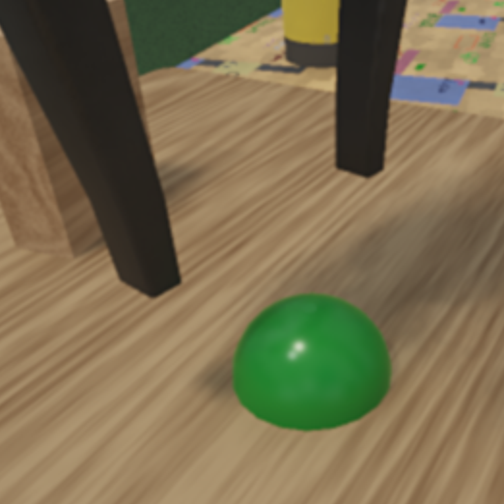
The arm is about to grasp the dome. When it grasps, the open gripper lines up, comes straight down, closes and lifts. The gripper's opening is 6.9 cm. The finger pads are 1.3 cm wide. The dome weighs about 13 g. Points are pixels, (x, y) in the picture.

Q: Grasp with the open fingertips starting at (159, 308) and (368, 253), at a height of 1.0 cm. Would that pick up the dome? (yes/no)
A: no
